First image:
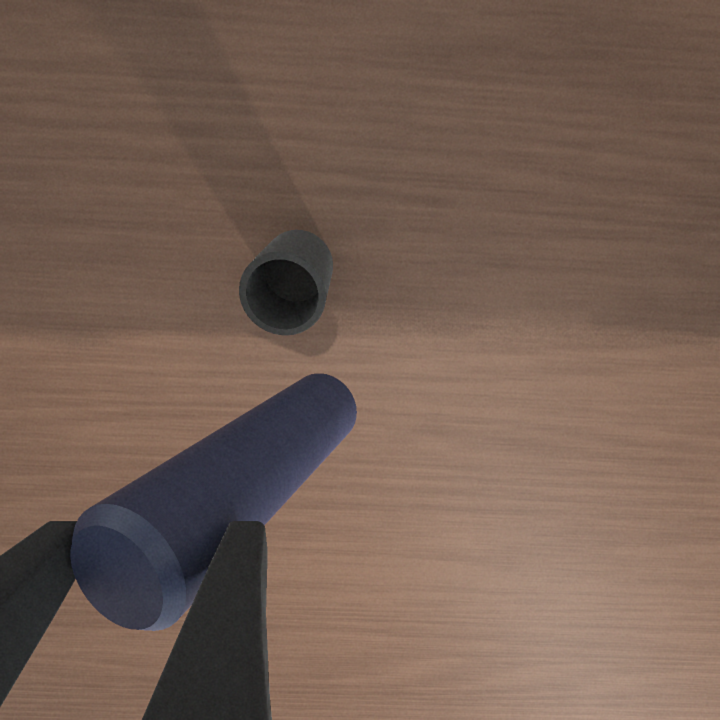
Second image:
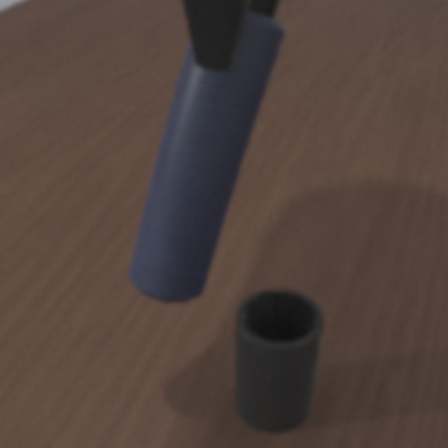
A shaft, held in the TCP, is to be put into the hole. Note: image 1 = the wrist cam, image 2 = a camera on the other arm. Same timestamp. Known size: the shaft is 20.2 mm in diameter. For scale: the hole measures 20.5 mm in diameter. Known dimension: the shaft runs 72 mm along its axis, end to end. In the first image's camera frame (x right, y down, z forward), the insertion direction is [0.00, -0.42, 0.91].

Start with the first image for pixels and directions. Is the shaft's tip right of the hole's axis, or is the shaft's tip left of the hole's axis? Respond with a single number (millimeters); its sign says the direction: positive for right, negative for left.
+20.1

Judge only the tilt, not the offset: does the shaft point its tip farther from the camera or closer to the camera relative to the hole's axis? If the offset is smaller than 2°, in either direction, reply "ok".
farther

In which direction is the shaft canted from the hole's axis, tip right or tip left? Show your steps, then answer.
Tip at (325, 405)
50 mm back along its center line: (214, 496)
If it were straight, that would be at (306, 548)
The difference has a component of 102.3 px left
At about 5.57 px/mm, that's 102.3 / 5.57 = 18.4 mm
Its rear end leans asin(18.4 / 50) = 22° that way, so its tip points right
=> right

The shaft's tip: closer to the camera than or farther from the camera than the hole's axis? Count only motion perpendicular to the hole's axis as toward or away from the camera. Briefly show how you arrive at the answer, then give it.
The first image: tip at (325, 405), hole at (282, 295)
The second image: tip at (164, 287), hole at (280, 316)
Let g be the gap along the axis, d the offset away from the first image's camera, and s the offset to the right in the first image
s ≈ 20.1 mm
In the first image it looks 21.3 mm out along the axis: 0.33 g + 0.92 d - 0.22 s = 21.3
In the second image it looks 5.3 mm out along the axis: 0.73 g + 0.33 d - 0.59 s = 5.3
Solving: g = 13.0 mm, d = 23.3 mm
=> farther
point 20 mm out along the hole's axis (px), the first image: (269, 319)
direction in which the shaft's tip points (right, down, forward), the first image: [0.33, -0.24, 0.91]
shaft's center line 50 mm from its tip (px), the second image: (217, 98)
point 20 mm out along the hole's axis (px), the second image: (284, 258)
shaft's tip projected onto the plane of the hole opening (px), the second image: (168, 324)
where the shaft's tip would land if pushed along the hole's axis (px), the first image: (328, 384)

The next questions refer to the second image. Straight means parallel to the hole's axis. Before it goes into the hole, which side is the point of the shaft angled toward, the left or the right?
It's angled toward the left.

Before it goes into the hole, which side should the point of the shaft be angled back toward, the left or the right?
It should be angled back toward the right.
